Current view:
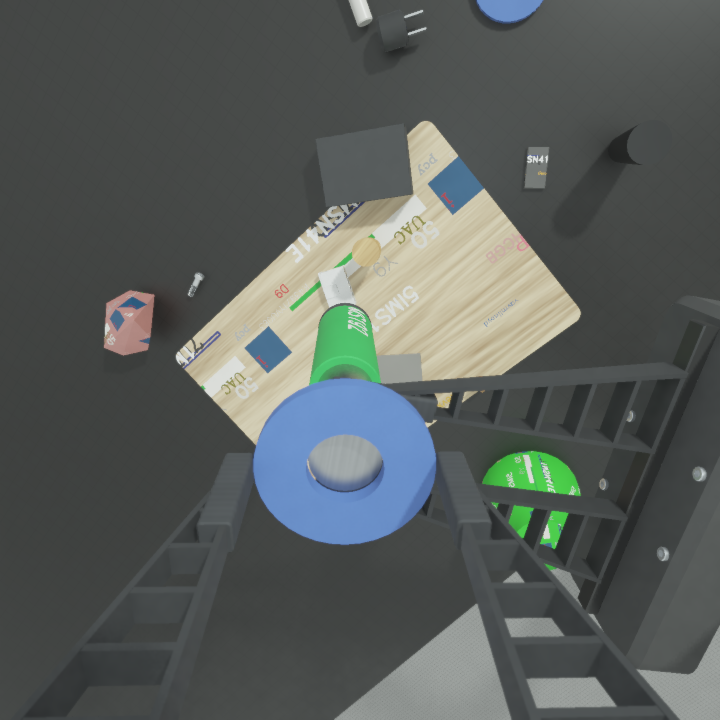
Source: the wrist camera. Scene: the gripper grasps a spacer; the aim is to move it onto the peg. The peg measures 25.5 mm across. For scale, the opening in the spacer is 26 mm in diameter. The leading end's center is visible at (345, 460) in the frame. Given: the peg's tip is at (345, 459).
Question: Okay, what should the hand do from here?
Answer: It's lined up and straight, so push it straight on.
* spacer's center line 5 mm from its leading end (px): (345, 467)
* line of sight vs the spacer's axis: 31 deg
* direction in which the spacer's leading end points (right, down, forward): [-0.03, -0.34, 0.94]
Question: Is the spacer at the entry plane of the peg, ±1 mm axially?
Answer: yes
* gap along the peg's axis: 0.0007 m
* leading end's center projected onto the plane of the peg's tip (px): (345, 459)
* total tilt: 0 deg
